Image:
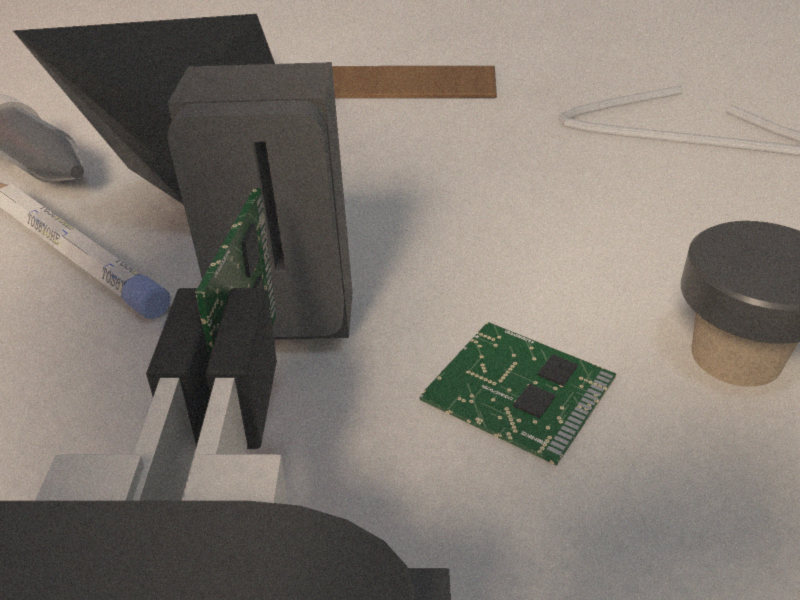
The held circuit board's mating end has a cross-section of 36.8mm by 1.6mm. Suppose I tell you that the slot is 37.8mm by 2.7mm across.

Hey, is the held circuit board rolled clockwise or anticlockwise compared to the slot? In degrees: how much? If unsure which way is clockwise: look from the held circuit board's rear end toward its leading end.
Clockwise, 2 degrees
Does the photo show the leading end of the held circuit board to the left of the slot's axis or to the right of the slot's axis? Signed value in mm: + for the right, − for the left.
1.4
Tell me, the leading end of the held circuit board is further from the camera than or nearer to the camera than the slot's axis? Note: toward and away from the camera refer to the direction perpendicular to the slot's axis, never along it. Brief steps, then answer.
Leading end at [266, 255], slot at [270, 210]
Gap along the axis ≈ 13.3 mm
Pushed straight in, it lands at [273, 225]
Its miss has a component of 13.4 px further from the camera
Scale that way ≈ 3.29 px/mm
Offset = 13.4 / 3.29 = 4.1 mm
Final answer: Further
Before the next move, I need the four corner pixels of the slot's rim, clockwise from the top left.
[254, 142], [265, 142], [285, 271], [275, 271]
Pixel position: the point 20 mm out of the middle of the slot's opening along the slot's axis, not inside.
[259, 256]
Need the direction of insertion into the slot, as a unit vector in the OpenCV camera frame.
[0.00, -0.62, 0.78]
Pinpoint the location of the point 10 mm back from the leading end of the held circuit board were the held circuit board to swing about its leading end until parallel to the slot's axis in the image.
[260, 280]
